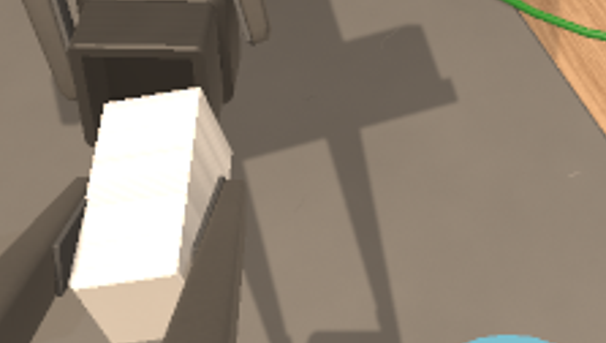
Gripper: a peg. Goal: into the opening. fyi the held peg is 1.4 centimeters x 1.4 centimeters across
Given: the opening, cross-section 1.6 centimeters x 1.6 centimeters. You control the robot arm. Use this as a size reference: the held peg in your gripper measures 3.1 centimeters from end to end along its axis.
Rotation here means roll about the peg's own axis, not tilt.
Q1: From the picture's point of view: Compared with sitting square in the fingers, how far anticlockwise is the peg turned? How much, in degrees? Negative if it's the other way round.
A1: +13
